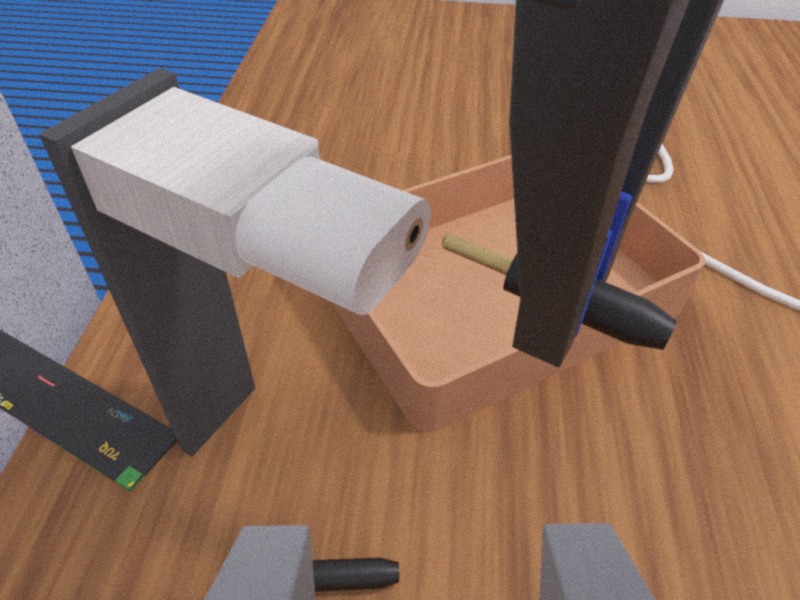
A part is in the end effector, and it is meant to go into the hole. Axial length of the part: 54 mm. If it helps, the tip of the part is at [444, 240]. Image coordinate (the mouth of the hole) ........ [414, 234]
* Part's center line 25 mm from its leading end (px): [541, 281]
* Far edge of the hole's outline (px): [417, 235]
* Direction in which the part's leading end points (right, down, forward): [-0.86, -0.40, 0.33]
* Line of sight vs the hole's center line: 69 deg
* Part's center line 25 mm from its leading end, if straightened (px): [542, 279]
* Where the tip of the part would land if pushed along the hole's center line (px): [418, 229]
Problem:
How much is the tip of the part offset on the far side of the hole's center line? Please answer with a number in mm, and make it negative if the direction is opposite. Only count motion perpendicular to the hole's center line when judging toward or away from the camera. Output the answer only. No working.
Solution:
1.4
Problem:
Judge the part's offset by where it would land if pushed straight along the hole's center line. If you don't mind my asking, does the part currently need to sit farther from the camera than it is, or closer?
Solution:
closer
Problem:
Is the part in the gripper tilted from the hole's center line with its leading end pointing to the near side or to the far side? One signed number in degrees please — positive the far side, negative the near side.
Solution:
-1
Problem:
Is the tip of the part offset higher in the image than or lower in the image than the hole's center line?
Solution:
Higher
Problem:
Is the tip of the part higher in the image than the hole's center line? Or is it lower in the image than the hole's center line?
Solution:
Higher
